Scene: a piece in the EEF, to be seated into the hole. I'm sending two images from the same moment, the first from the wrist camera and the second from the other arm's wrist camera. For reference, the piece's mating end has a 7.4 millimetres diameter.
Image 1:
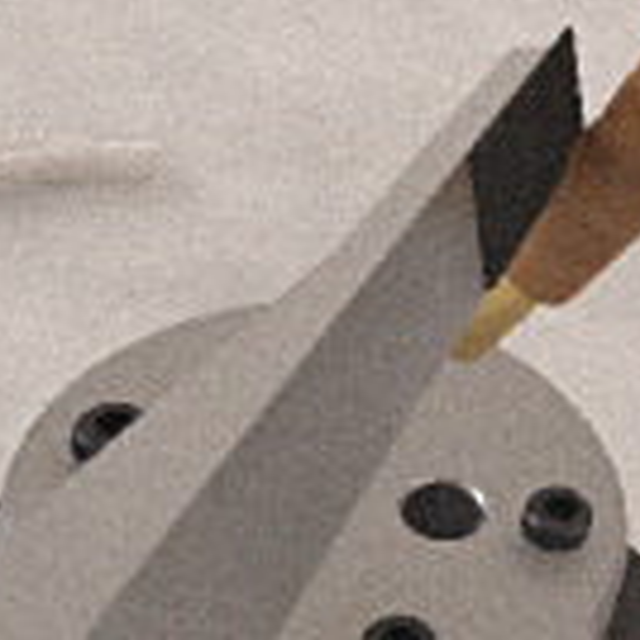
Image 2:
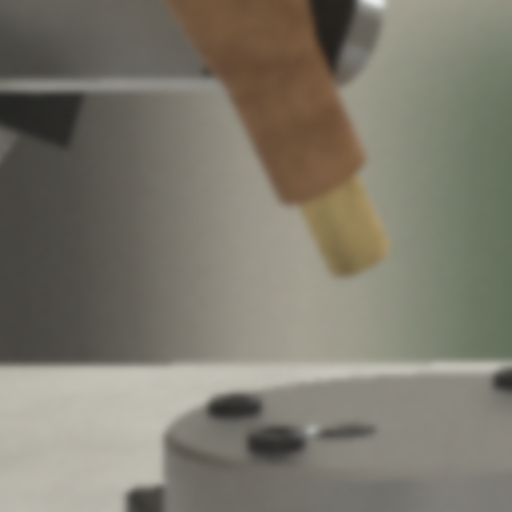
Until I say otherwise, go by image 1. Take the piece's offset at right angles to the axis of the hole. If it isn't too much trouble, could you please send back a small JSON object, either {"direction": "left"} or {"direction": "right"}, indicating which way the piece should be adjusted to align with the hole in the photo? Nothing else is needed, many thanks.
{"direction": "right"}
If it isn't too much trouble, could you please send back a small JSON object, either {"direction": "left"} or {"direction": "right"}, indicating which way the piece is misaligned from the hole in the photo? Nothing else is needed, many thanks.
{"direction": "left"}
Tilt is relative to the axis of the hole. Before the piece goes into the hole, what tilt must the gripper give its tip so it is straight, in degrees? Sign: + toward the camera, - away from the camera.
+6°
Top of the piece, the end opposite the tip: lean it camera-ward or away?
Away
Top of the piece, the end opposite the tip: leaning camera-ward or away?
Camera-ward
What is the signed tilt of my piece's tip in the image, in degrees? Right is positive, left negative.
-28°
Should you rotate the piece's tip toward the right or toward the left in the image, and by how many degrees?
Toward the right, 28°
